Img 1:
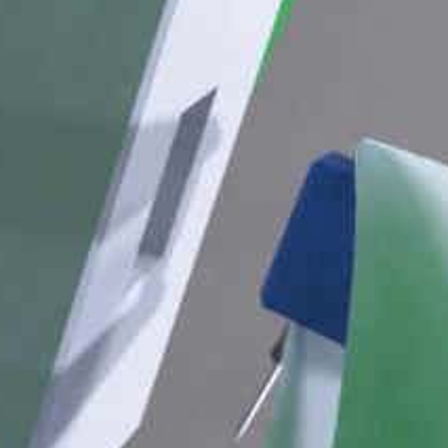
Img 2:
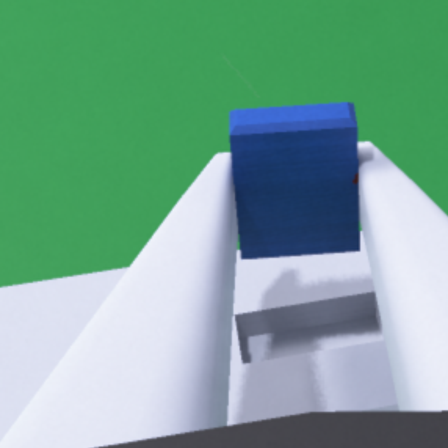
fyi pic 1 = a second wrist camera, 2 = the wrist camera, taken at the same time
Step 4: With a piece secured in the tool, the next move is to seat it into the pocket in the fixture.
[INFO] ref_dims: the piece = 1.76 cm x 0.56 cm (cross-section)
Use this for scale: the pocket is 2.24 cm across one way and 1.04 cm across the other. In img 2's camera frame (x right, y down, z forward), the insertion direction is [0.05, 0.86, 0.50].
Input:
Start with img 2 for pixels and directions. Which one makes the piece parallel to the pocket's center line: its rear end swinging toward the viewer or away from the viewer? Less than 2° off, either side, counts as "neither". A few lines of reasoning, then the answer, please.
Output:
If it were straight, the piece would be seen about 49° from end-on
It's seen about 48° from end-on
Its rear end leans 49 - 48 = 1° toward the viewer, so its leading end points away from the viewer
=> neither
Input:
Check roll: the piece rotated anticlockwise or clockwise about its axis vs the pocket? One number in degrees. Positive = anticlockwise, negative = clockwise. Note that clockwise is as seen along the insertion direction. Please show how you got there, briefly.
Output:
Across its leading end, its midline runs from [247, 251] to [352, 243]
Matched to the pocket, that would run from [248, 255] to [351, 239]
So it's rolled about 7° clockwise
=> -7
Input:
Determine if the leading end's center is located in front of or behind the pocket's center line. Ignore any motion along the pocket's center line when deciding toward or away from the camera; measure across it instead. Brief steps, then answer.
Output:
Img 2: leading end at [300, 247], pocket at [310, 326]
Img 1: leading end at [290, 224], pocket at [171, 189]
Let g be the gap along the axis, d the offset away from img 2's camera, and s the offset to the right in img 2
s ≈ -0.8 mm
In img 2 it looks 11.5 mm out along the axis: 0.71 g + 0.7 d = 11.5
In img 1 it looks 13.3 mm out along the axis: 0.97 g + 0.23 d + 0.09 s = 13.3
Solving: g = 13.0 mm, d = 3.2 mm
=> Behind
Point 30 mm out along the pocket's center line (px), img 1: [424, 304]
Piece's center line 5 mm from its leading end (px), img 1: [331, 244]
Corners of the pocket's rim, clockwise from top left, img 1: [182, 112], [219, 84], [162, 259], [123, 295]
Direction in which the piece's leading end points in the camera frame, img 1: [-0.90, -0.40, 0.16]
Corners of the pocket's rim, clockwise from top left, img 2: [234, 314], [375, 291], [390, 338], [242, 364]
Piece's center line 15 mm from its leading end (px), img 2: [295, 167]
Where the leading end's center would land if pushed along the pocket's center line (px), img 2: [304, 311]
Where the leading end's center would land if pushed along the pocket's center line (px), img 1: [184, 176]
